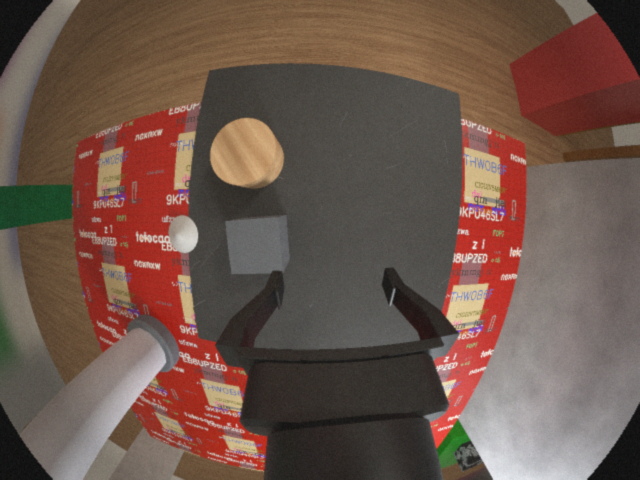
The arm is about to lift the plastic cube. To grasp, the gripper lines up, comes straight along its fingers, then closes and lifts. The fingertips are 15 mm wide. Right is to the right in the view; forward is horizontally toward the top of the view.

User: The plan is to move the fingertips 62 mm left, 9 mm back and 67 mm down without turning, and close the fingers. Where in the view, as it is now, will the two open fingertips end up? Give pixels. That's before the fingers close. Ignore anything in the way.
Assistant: (233, 264) and (299, 264)

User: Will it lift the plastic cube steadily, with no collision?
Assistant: Yes

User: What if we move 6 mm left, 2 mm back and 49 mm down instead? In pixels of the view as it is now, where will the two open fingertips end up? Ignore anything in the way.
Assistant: (284, 263) and (361, 261)

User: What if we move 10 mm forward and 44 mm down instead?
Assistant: (290, 251) and (369, 249)

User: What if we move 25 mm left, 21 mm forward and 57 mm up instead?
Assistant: (208, 274) and (366, 273)

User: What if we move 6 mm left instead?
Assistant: (274, 279) and (374, 276)

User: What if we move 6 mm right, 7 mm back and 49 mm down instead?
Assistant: (298, 269) and (373, 267)

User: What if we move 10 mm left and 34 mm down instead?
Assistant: (277, 265) and (360, 264)

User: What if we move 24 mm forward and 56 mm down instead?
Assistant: (291, 233) and (367, 232)

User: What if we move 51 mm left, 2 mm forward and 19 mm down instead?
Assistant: (225, 267) and (309, 267)
